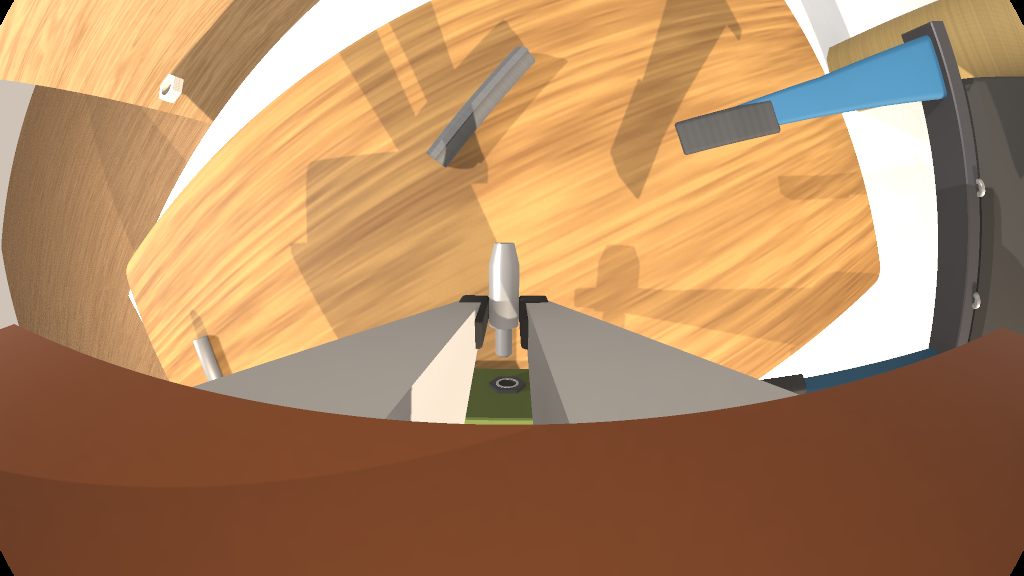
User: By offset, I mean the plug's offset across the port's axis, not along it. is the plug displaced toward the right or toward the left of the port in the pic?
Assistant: toward the left

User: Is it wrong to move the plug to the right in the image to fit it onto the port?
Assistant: No

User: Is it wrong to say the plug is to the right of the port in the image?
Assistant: Yes
